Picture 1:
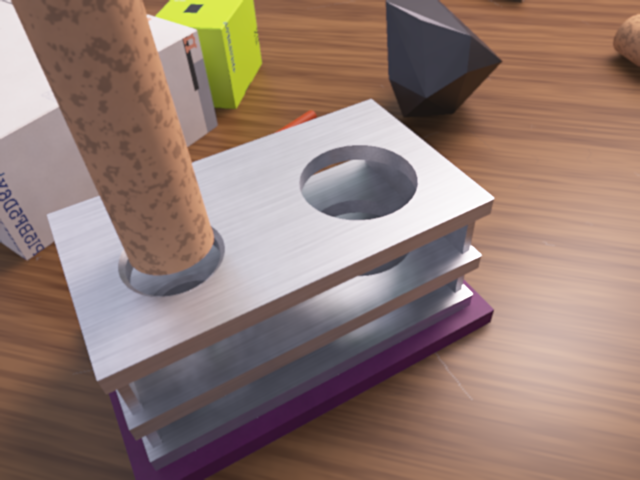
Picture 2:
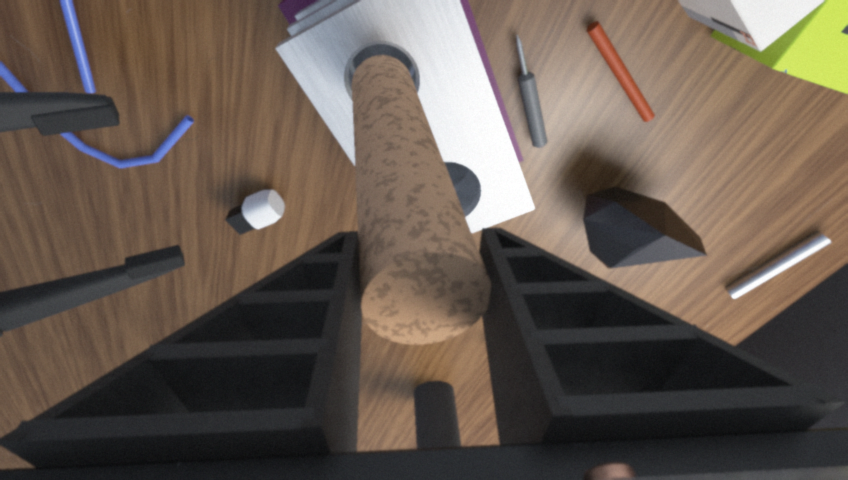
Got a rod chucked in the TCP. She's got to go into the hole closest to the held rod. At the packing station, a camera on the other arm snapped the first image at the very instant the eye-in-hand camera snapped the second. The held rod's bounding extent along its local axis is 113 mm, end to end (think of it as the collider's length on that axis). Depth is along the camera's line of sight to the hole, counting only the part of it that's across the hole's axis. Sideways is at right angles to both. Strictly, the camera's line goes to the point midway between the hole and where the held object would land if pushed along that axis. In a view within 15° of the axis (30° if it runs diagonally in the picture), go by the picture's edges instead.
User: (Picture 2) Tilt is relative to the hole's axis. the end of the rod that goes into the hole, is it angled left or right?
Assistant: left

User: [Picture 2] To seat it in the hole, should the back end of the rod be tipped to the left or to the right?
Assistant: left

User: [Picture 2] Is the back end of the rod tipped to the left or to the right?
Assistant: right

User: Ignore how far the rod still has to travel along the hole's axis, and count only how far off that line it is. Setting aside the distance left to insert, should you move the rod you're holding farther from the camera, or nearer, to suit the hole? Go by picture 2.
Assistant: Nearer

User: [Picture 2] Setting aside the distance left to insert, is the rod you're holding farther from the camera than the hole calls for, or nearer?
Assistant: Farther

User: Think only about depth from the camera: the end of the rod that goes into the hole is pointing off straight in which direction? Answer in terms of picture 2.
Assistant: Away from the camera

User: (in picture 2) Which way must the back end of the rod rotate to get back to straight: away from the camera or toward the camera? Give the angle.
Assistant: Away from the camera, 3°
